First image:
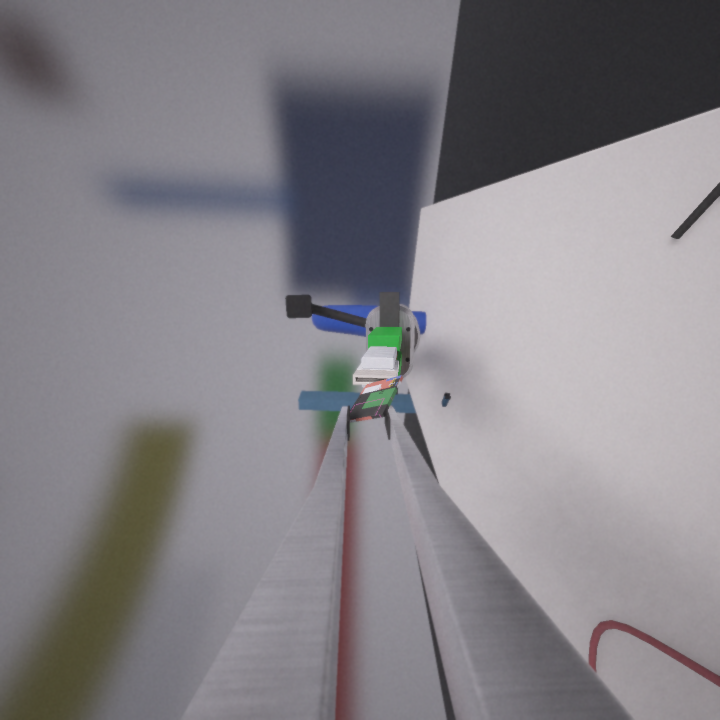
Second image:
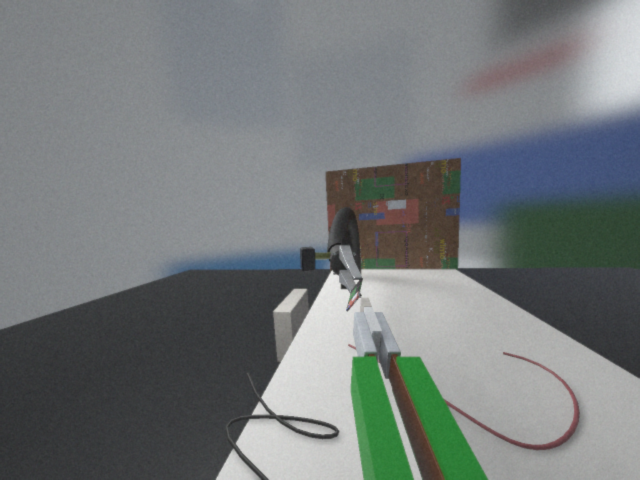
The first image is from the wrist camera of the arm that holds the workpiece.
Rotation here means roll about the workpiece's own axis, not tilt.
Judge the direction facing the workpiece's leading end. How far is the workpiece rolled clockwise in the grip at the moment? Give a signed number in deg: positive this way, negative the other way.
31
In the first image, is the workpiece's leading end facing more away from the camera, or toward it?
Away
